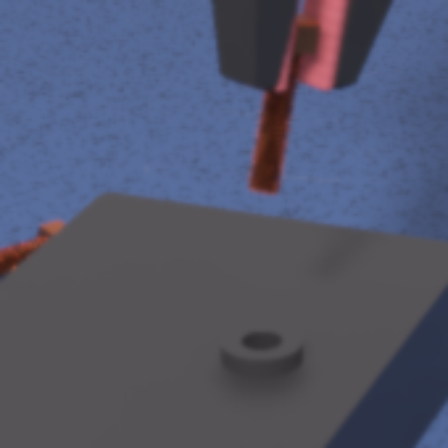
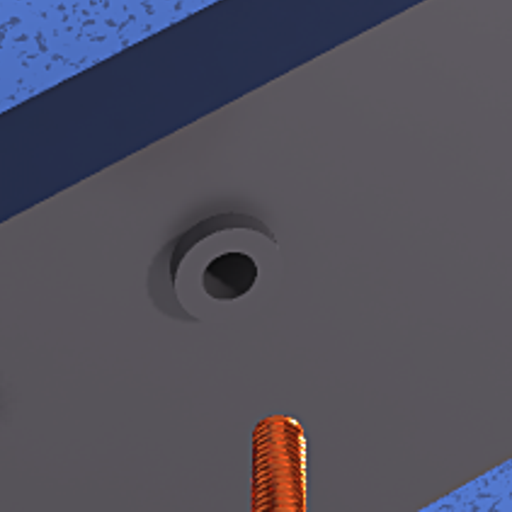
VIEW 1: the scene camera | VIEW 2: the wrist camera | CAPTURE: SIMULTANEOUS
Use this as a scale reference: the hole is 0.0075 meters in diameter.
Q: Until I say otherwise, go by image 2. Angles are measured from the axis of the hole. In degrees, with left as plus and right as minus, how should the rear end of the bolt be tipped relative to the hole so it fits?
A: -14°

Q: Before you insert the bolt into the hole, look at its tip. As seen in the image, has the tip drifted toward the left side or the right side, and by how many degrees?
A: The right side, 14 degrees
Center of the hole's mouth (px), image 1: (261, 340)
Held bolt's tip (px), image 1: (263, 190)
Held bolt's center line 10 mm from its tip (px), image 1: (272, 134)
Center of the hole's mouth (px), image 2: (229, 276)
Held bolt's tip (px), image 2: (278, 434)
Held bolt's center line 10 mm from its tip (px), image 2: (278, 505)
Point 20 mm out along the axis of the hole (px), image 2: (266, 379)
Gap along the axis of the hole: 29 mm
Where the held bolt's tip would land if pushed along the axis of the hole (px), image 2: (222, 276)
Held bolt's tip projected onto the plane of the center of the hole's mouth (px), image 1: (265, 339)
